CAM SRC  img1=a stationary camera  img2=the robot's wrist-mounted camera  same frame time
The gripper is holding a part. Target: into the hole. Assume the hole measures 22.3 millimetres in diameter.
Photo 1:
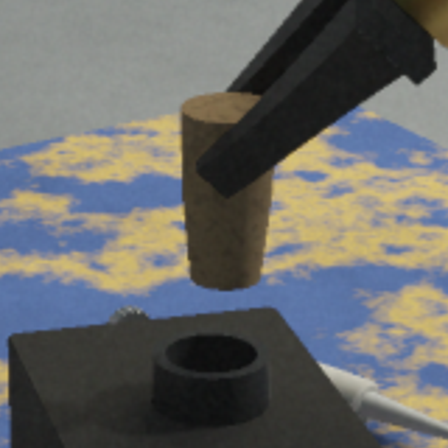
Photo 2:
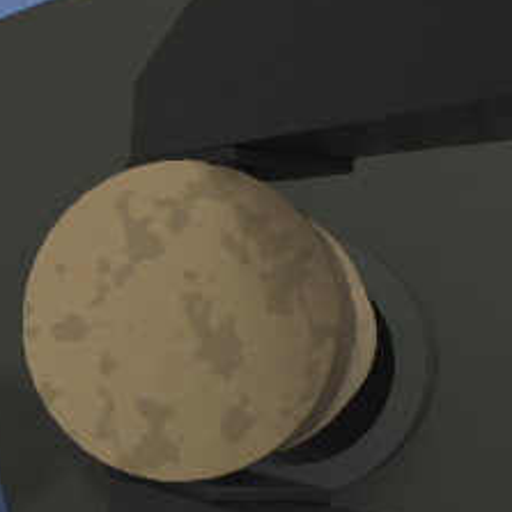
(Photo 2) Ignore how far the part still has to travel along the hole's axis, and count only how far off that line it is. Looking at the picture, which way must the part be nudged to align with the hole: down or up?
Down
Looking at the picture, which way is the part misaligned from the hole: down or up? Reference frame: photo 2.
Up
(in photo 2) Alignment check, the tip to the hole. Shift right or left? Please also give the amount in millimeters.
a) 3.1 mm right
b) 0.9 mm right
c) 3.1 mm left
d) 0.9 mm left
c
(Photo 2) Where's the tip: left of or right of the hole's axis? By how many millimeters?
right, 3.1 mm
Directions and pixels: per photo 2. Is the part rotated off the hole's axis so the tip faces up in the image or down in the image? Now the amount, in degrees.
down, 0.8°
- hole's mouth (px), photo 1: (211, 353)
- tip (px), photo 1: (225, 277)
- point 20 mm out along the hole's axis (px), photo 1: (212, 277)
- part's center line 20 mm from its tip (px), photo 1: (227, 198)
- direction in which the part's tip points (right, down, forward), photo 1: [0.03, 0.90, 0.43]
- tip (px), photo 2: (284, 336)
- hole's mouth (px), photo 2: (287, 362)
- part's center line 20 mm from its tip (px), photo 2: (240, 329)
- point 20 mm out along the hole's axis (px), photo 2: (249, 363)
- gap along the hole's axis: 19.0 mm
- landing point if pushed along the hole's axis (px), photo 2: (316, 338)
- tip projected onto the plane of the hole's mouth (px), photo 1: (223, 348)
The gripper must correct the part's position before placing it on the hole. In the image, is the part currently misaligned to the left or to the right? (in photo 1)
To the right
